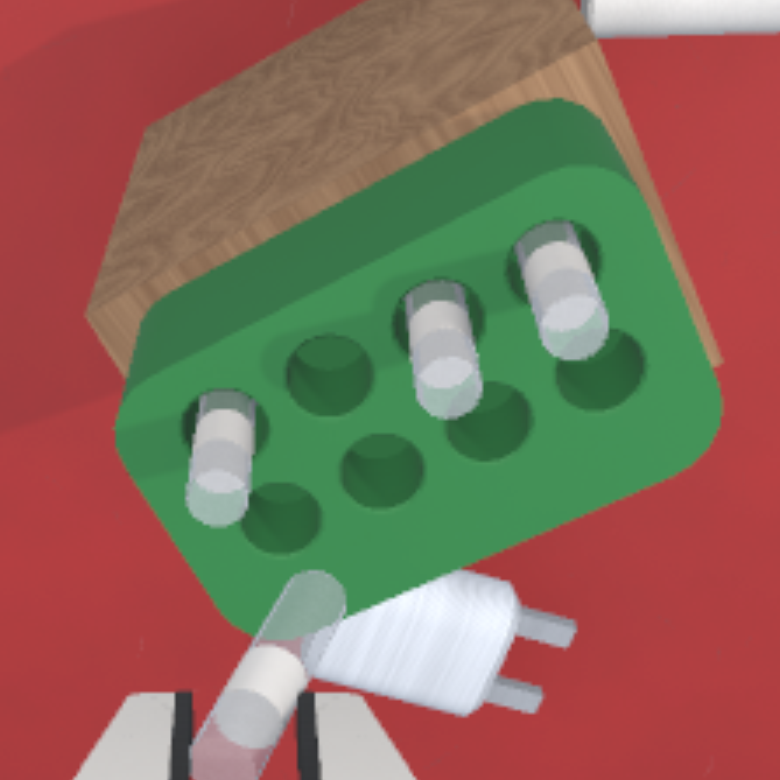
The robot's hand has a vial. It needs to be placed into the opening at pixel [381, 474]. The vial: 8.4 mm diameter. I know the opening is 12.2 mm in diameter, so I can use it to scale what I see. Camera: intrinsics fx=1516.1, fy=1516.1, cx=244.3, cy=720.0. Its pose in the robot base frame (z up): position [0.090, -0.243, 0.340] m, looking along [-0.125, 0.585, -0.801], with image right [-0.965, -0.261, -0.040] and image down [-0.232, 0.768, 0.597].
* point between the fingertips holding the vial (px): (244, 710)
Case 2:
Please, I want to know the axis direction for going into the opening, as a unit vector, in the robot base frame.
[0.00, 0.00, -1.00]
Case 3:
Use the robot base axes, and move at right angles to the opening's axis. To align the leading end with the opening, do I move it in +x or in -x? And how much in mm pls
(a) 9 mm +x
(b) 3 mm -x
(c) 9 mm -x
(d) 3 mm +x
c
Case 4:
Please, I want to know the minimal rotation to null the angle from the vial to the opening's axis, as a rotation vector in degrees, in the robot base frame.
[5, -16, 0]
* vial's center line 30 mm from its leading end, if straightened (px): (317, 734)
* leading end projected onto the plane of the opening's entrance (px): (318, 477)
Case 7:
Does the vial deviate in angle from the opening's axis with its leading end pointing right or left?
right
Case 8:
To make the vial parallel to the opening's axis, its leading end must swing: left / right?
left
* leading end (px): (317, 595)
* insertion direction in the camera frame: [0.04, -0.60, 0.80]
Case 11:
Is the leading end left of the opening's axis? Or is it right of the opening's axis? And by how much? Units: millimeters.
left, 9 mm
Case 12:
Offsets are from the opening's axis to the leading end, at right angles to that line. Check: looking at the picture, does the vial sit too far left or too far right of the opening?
Too far left
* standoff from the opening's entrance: 33 mm
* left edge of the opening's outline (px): (340, 475)
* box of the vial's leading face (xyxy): [290, 570, 345, 620]
